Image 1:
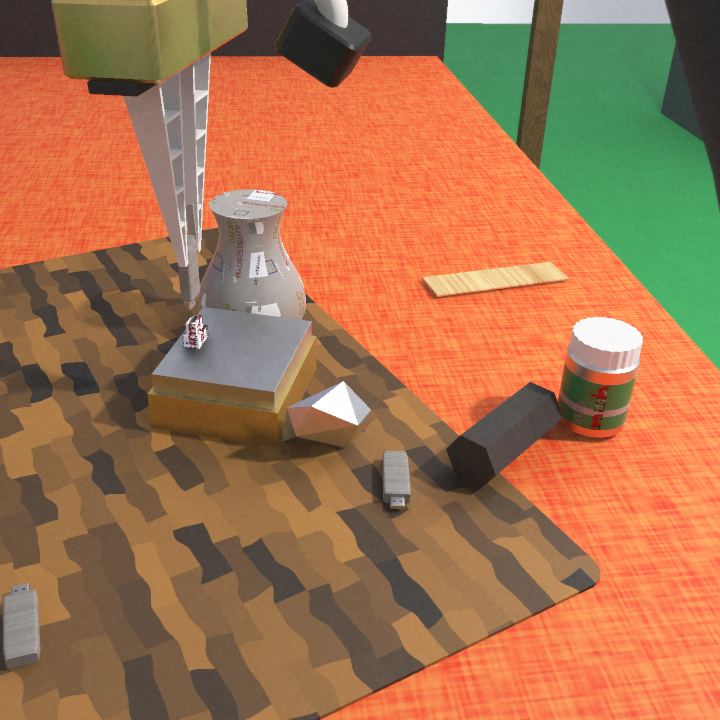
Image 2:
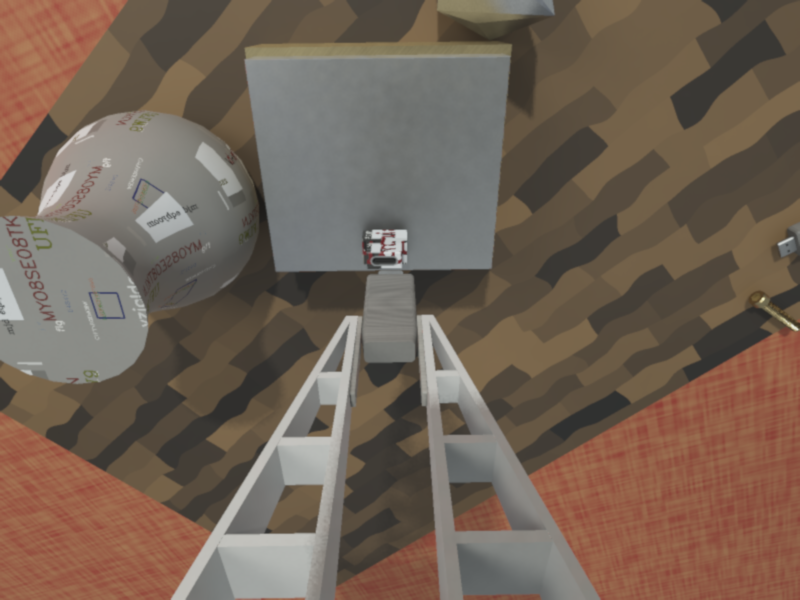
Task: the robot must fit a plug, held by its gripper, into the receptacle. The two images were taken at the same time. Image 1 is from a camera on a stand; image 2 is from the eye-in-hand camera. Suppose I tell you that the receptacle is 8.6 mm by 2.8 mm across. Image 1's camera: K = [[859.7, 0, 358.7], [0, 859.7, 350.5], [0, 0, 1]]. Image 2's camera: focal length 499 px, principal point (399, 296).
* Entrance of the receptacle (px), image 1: (194, 319)
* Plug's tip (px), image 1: (191, 306)
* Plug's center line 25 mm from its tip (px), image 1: (188, 269)
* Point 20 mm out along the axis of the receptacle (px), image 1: (191, 289)
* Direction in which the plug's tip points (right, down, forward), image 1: [-0.03, 0.85, 0.53]
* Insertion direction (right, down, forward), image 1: [-0.03, 0.85, 0.53]
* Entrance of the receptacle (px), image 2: (384, 261)
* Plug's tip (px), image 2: (390, 273)
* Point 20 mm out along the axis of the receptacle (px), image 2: (383, 288)
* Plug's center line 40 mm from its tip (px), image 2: (389, 342)
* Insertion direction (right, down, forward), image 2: [-0.01, -0.49, 0.87]
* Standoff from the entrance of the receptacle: 10 mm
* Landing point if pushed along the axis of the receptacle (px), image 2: (390, 260)
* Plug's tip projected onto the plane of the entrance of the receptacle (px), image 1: (192, 320)
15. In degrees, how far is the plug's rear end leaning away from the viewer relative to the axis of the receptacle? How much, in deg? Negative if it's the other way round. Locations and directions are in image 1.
0.0
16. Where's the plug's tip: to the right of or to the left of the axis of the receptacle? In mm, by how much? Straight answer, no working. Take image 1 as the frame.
Left, 1 mm
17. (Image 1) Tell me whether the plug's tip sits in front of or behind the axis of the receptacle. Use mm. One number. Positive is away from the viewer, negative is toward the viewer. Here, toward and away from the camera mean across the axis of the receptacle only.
-2
